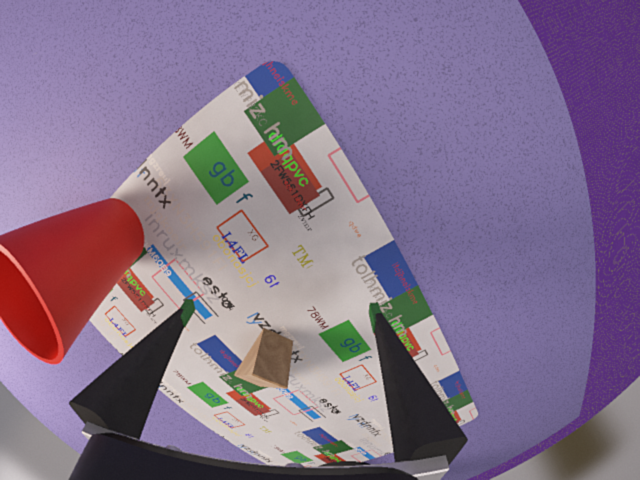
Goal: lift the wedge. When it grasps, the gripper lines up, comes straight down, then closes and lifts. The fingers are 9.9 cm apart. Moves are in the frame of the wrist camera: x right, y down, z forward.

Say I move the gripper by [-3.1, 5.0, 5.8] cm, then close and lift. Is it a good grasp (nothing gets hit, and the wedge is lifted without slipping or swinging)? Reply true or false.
true

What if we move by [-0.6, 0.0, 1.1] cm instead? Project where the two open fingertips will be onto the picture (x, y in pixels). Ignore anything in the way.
[193, 300] and [355, 303]

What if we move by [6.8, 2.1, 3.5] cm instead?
[313, 326] and [451, 321]
